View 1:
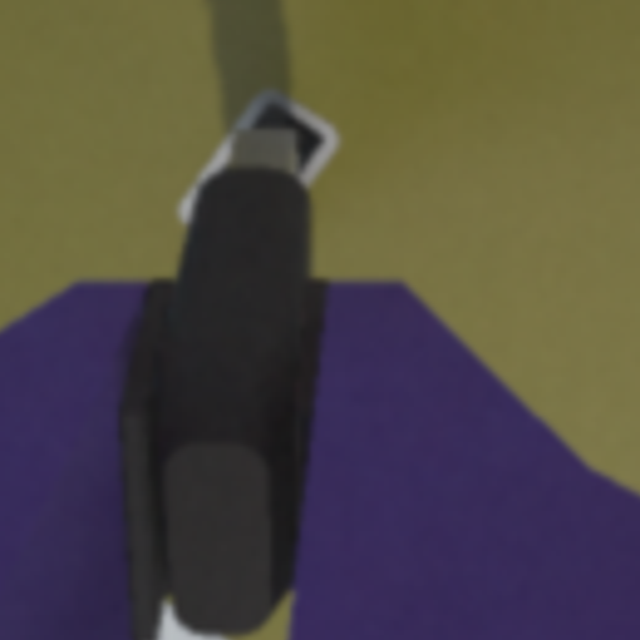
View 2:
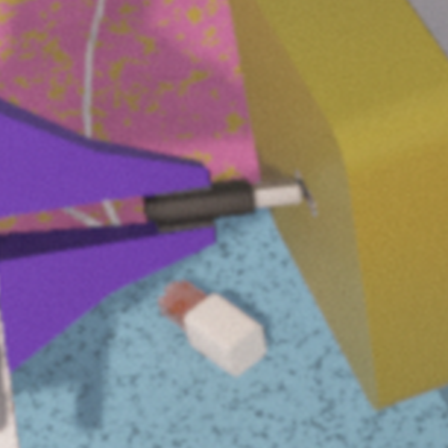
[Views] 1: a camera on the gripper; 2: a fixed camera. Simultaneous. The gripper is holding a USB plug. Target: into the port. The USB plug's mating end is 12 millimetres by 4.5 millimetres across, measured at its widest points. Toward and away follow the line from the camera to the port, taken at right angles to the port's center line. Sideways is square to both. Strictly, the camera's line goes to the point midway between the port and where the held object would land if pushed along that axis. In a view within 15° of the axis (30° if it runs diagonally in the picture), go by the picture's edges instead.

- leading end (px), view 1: [267, 203]
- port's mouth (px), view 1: [257, 176]
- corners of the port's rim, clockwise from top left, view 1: [270, 98], [328, 137], [244, 251], [189, 214]
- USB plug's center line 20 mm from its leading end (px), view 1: [246, 346]
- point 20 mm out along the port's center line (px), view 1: [175, 329]
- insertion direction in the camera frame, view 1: [0.20, -0.41, 0.89]
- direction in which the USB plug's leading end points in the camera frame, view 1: [0.00, -0.35, 0.94]
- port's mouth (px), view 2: [305, 192]
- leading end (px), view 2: [297, 190]
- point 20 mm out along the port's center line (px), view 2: [233, 216]
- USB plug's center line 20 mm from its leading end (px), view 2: [220, 199]
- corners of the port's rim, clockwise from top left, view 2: [296, 170], [313, 200], [315, 214], [298, 184]
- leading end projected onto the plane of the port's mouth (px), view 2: [304, 187]
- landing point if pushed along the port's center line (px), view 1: [275, 188]
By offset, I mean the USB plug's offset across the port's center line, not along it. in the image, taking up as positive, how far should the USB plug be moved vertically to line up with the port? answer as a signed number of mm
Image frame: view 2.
-1 mm
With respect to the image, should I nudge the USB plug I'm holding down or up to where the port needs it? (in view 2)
down
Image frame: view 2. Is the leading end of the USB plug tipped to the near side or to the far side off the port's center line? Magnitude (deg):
near side, 2°
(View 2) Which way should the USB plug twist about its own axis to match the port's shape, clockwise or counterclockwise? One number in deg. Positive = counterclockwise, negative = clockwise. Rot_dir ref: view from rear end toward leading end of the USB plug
-33
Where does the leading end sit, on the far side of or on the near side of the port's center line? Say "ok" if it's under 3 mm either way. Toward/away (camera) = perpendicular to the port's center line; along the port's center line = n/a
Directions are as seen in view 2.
ok
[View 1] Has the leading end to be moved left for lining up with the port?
yes
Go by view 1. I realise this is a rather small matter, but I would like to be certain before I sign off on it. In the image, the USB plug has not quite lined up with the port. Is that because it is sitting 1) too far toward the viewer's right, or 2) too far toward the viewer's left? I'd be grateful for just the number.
1
